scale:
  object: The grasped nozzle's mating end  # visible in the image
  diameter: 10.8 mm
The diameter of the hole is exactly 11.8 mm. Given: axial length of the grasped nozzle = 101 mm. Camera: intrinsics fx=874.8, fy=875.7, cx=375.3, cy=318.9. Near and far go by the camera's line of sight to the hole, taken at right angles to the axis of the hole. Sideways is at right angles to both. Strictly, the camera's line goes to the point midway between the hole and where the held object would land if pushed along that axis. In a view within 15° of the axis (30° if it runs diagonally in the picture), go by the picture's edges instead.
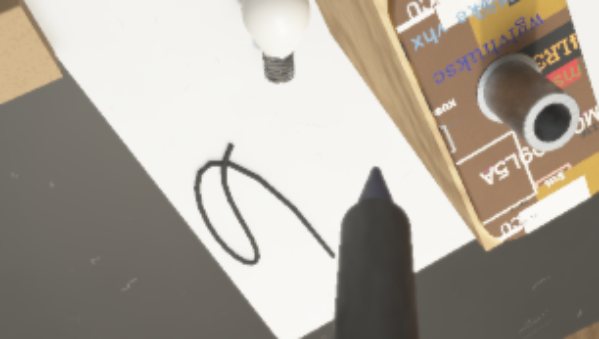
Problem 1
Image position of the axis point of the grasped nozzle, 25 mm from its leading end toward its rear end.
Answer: (375, 221)
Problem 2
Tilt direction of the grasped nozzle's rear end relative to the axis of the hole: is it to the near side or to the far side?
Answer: near side
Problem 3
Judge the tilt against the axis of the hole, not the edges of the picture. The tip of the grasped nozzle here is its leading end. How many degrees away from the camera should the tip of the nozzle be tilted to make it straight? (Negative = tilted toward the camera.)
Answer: -13°
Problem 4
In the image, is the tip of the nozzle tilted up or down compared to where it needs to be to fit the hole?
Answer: up
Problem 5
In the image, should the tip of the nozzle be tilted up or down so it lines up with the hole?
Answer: down
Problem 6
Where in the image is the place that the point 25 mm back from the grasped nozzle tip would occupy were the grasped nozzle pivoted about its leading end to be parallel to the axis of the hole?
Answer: (413, 222)
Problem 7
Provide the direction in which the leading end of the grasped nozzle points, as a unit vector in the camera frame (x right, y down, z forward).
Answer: [0.00, -0.55, 0.84]
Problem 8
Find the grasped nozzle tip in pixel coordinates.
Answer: (375, 170)
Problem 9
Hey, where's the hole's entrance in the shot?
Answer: (552, 122)
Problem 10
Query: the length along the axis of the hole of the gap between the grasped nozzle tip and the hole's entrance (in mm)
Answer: 38.8
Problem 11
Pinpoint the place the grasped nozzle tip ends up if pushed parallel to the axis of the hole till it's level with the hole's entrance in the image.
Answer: (330, 108)
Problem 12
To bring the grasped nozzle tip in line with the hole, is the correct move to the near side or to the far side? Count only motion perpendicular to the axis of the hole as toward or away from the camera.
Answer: far side
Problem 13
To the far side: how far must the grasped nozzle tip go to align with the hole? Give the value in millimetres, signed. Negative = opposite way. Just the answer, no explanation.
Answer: +53.3
